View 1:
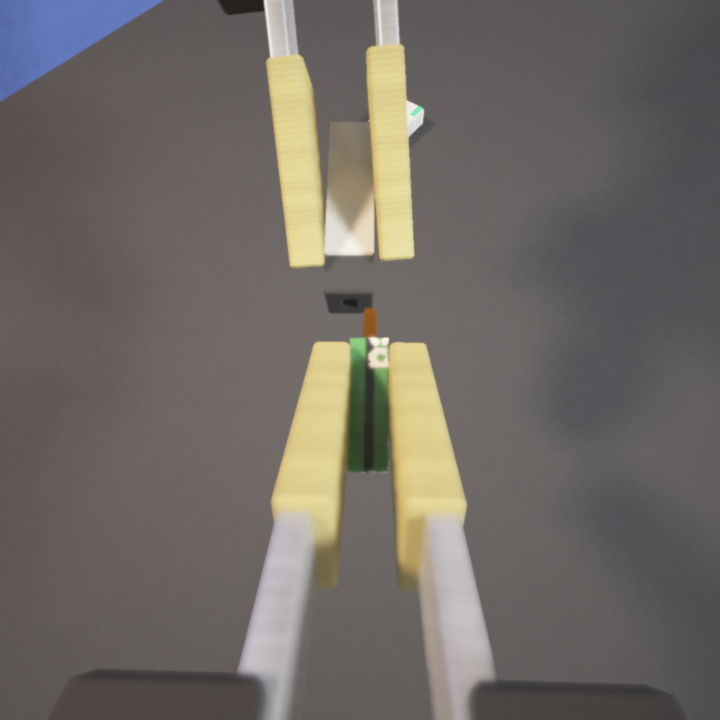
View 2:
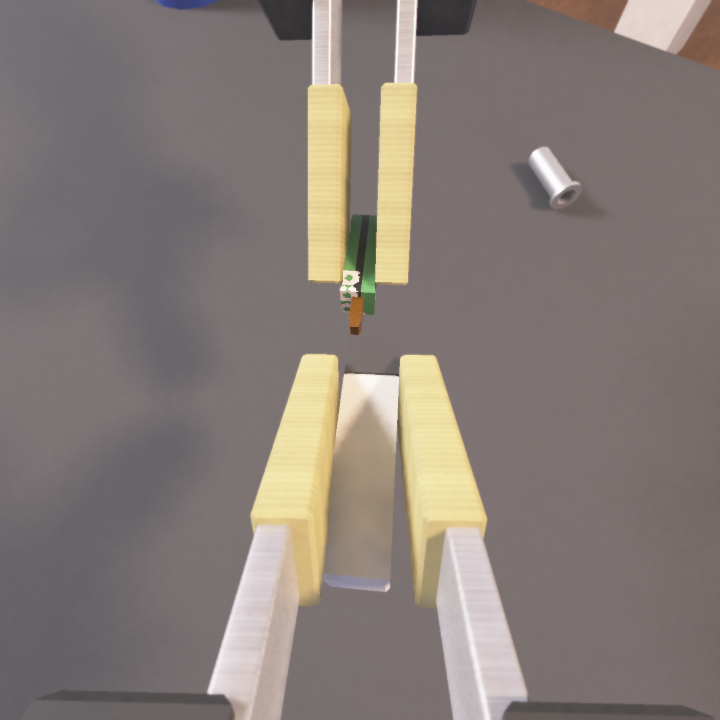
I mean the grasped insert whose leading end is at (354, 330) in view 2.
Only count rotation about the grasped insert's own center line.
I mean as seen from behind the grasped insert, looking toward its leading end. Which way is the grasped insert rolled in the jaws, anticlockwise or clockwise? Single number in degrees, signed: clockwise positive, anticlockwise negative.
-3
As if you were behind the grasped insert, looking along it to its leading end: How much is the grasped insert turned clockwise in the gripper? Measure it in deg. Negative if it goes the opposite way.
-3
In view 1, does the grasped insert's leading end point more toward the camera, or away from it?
Away
